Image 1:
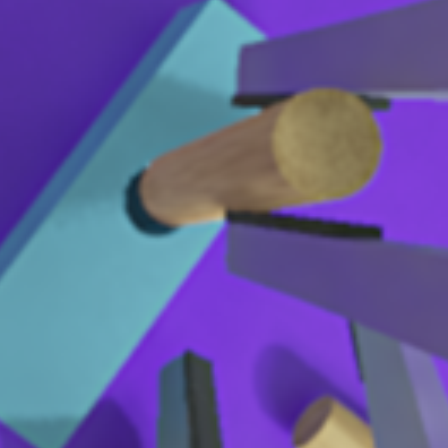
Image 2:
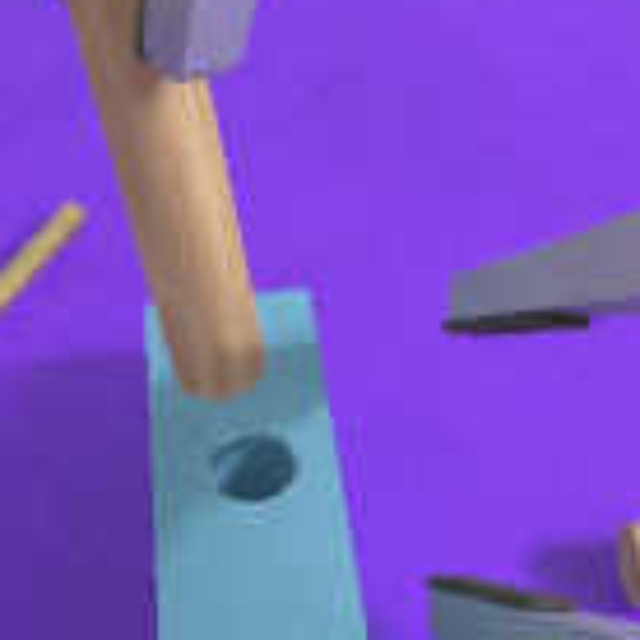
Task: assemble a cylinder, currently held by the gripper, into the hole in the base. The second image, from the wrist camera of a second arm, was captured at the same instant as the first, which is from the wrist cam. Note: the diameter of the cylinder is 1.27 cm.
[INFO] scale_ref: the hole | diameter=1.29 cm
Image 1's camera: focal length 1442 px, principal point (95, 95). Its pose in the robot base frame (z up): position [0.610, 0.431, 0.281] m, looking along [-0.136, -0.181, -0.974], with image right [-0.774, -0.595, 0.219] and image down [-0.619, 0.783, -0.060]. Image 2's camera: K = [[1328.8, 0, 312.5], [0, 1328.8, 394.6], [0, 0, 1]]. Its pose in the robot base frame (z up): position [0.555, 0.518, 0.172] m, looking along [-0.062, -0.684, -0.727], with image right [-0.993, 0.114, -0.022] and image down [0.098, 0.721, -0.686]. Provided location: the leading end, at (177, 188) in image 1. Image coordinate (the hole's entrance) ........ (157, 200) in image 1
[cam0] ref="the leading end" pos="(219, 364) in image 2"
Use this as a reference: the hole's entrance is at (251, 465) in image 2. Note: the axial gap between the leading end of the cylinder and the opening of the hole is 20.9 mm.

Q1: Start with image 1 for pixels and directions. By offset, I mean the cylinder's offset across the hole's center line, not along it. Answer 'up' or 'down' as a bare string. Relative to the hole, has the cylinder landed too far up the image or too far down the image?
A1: up
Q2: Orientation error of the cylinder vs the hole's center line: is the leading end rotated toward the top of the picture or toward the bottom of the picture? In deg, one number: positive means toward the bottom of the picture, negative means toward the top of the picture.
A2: 4
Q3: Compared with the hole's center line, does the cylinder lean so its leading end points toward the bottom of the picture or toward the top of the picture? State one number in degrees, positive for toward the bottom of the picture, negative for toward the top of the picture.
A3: 4
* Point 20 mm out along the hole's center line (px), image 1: (188, 202)
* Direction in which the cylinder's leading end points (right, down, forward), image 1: [-0.14, 0.12, 0.98]
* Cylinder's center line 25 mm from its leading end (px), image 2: (184, 223)
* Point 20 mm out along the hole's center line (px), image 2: (243, 370)
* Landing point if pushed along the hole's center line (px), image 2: (230, 464)
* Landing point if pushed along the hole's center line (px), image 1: (146, 188)
